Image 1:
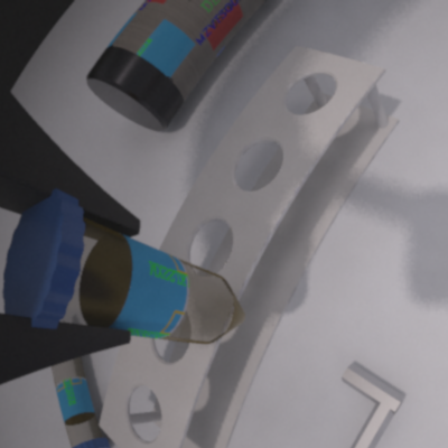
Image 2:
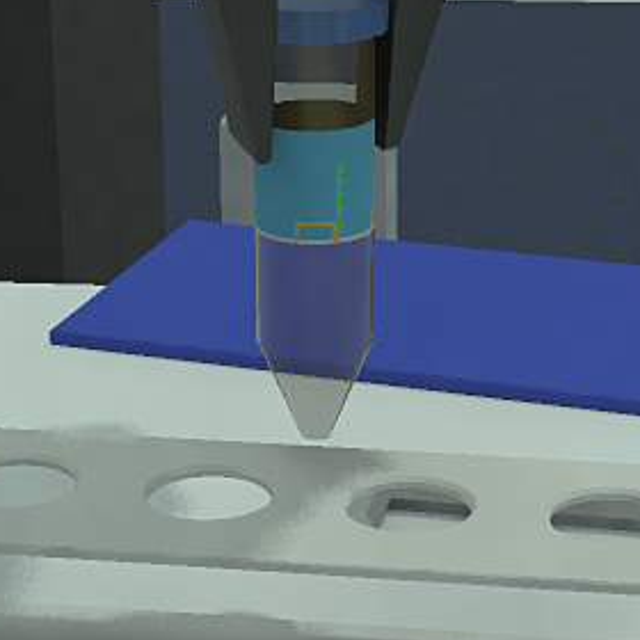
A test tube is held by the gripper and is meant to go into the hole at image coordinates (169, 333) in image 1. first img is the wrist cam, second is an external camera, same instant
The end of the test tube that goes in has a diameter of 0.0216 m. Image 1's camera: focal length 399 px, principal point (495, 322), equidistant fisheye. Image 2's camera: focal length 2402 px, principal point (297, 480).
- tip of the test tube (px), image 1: (239, 316)
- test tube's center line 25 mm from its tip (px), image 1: (195, 305)
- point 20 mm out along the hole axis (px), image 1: (133, 327)
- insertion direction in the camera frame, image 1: [-0.06, 0.11, 0.99]
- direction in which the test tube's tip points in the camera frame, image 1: [-0.06, 0.11, 0.99]
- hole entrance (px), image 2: (408, 503)
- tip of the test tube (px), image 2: (315, 434)
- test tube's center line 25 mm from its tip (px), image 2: (315, 309)
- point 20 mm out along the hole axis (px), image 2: (410, 398)
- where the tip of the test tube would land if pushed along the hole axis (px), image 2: (315, 435)
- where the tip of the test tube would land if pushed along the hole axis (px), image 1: (239, 316)
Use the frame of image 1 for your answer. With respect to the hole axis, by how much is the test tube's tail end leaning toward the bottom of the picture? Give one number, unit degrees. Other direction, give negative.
0.0
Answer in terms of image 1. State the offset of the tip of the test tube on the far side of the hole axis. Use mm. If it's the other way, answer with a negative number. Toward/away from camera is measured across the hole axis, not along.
-33
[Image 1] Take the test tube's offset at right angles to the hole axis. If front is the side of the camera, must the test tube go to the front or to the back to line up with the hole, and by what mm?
To the back, 33 mm.
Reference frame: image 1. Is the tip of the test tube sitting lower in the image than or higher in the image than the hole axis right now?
higher
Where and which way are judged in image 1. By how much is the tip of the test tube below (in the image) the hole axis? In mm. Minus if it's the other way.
-10
